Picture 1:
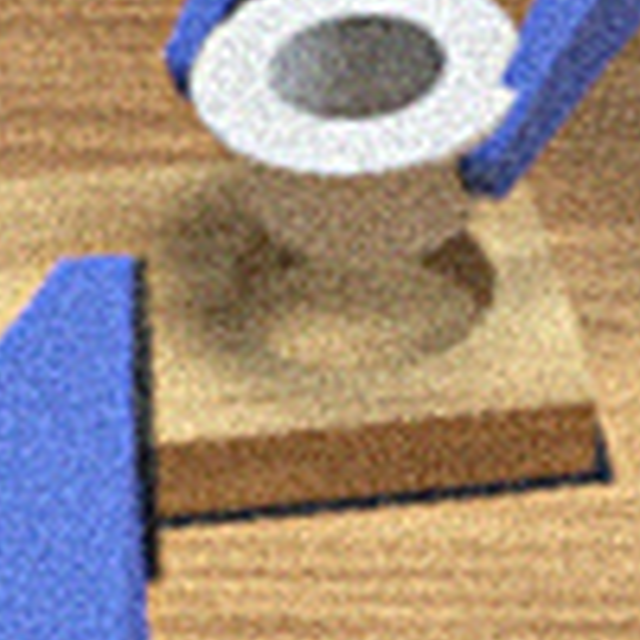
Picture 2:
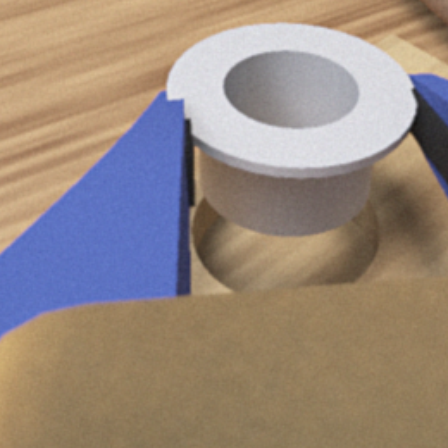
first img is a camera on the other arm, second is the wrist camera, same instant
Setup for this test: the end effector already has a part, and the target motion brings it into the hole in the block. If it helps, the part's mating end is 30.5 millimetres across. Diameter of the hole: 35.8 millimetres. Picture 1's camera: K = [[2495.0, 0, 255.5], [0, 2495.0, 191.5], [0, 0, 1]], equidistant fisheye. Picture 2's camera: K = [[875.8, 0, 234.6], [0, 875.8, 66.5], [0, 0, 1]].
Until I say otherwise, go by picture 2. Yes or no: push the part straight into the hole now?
No. Tilt the part's rear end 3 degrees to the left and 4 degrees toward the viewer, pivoting on its leading end. Then push it straight in.
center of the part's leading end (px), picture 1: [370, 185]
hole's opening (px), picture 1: [361, 279]
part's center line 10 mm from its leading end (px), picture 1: [363, 124]
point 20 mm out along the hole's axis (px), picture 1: [361, 159]
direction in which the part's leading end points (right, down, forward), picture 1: [0.11, 0.76, 0.64]
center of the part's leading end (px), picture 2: [284, 175]
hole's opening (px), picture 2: [285, 226]
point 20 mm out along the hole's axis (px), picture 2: [285, 149]
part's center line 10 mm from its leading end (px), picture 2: [287, 131]
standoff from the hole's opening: 15.0 mm
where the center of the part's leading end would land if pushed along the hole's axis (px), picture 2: [284, 232]
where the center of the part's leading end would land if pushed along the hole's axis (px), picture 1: [369, 274]
